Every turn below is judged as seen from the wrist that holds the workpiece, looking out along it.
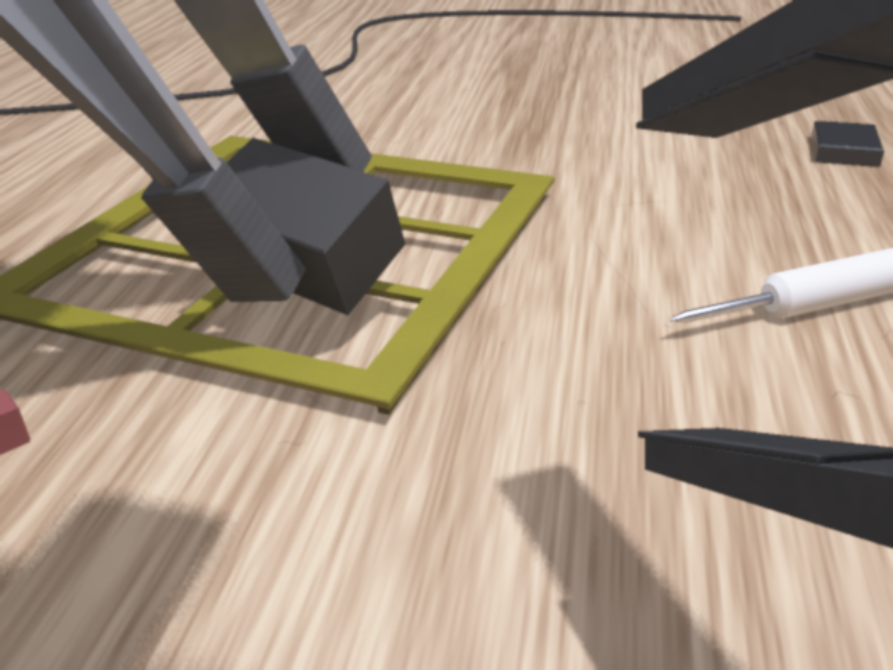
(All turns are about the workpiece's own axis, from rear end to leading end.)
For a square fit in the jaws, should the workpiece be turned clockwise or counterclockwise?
Counterclockwise
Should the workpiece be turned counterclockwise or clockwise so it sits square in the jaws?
Counterclockwise
